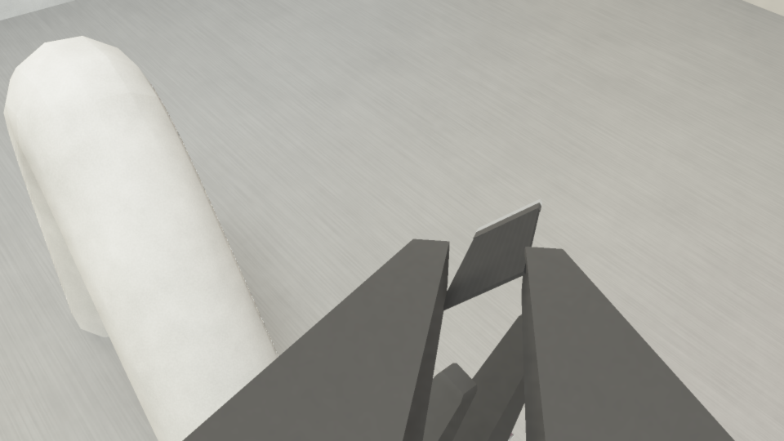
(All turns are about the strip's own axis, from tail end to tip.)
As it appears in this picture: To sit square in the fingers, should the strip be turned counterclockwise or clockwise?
clockwise
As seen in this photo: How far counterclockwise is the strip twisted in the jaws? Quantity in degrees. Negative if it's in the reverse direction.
31
